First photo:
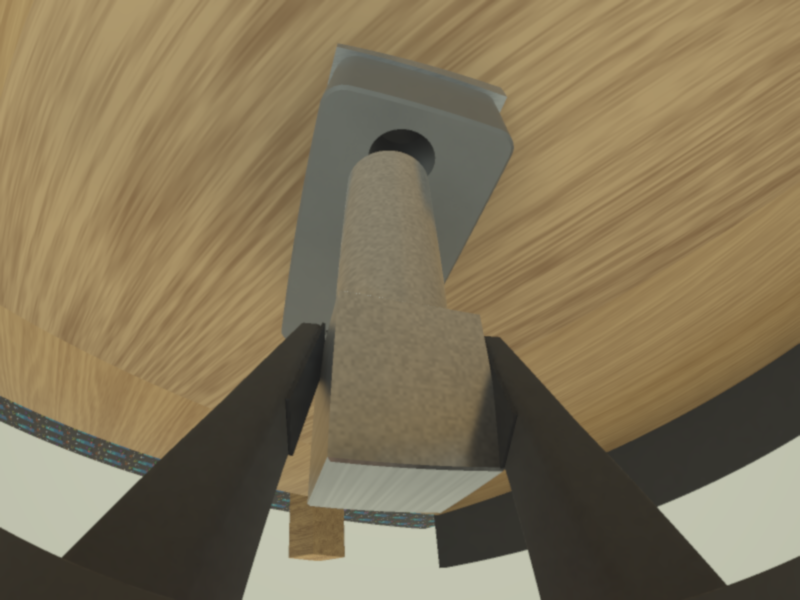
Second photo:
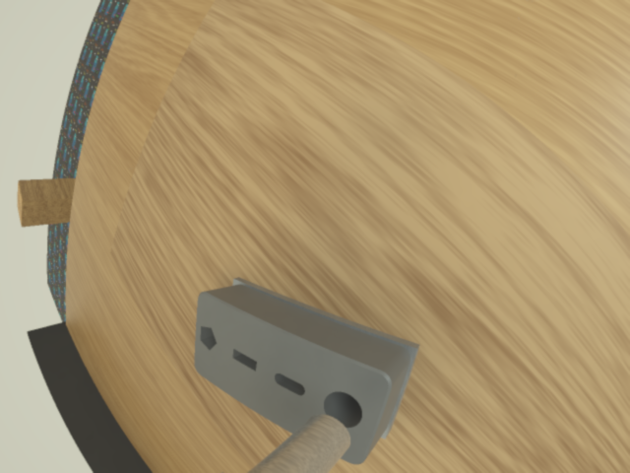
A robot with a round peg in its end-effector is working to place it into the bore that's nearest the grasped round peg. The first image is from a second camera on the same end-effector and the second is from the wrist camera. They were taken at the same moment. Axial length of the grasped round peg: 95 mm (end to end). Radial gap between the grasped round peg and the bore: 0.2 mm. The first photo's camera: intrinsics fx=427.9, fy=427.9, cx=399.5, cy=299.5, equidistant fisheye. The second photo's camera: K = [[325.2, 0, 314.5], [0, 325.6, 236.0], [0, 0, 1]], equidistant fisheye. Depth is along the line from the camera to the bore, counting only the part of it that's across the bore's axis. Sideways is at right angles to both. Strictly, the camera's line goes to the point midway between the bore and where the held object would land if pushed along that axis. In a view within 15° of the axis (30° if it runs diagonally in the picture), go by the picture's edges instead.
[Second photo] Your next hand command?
Tilt the round peg's tail end 2.2 degrees towards the camera, pivoting on its tip. Shift the round peg 4 mm left and 8 mm away from the camera. Then push it straight in.

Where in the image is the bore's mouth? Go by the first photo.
(401, 158)

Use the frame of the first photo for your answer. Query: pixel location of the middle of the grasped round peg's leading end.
(388, 183)

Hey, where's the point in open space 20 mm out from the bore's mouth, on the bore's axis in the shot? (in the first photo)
(401, 186)

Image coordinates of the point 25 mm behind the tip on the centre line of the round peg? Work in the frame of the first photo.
(389, 232)

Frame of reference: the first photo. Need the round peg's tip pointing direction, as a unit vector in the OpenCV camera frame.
[-0.03, -0.75, 0.67]

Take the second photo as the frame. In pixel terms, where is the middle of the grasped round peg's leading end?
(329, 432)

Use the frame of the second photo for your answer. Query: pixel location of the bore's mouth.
(342, 410)

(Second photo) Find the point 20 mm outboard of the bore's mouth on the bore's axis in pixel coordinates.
(326, 426)

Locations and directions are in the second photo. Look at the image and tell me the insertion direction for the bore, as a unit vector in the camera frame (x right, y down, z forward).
[0.51, -0.03, 0.86]

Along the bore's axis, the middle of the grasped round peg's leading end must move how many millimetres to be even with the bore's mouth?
31 mm

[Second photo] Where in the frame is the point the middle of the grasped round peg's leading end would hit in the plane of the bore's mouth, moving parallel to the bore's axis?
(354, 406)

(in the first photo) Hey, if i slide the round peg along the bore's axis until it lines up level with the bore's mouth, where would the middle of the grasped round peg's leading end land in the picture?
(390, 141)

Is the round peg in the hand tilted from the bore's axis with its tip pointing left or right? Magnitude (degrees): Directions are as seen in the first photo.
2.4 degrees left
